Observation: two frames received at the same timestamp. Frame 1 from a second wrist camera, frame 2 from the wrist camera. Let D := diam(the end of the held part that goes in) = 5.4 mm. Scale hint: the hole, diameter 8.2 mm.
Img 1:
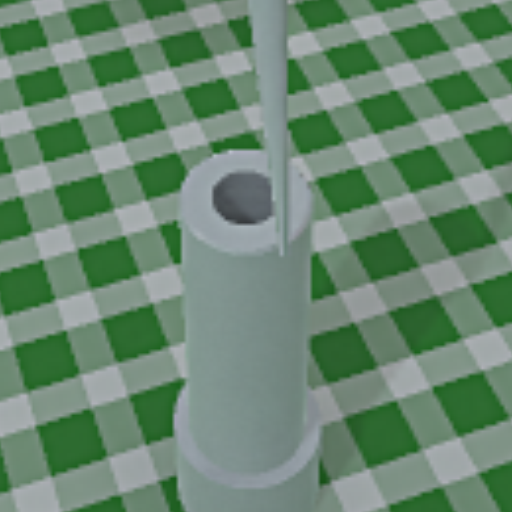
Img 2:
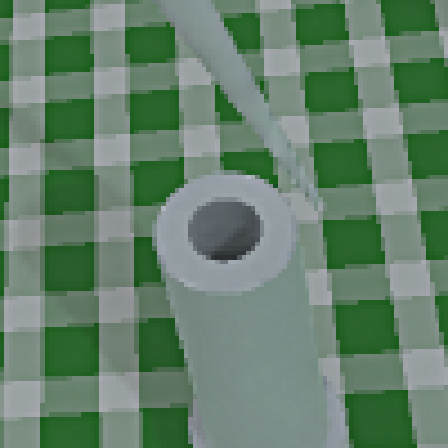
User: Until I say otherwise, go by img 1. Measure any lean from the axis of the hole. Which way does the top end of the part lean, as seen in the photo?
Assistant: Left
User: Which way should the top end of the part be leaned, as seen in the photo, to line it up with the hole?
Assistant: Right
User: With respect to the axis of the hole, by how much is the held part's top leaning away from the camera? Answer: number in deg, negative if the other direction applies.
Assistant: 16.2
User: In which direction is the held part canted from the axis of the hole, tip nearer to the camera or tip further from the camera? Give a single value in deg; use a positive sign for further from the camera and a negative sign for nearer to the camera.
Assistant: -16.2
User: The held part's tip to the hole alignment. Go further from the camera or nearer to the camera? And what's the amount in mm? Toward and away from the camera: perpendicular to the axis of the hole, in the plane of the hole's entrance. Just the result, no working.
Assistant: Further, 9.4 mm
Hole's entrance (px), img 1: (245, 197)
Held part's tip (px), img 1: (284, 253)
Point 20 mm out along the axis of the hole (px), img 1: (245, 74)
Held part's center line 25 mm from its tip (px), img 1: (271, 51)
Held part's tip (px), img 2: (319, 206)
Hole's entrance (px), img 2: (224, 229)
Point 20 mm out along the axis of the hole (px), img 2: (201, 118)
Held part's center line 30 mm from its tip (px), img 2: (206, 35)
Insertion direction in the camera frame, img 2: [0.23, 0.69, 0.68]
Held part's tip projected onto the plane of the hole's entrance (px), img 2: (320, 216)
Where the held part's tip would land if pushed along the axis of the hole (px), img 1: (283, 264)
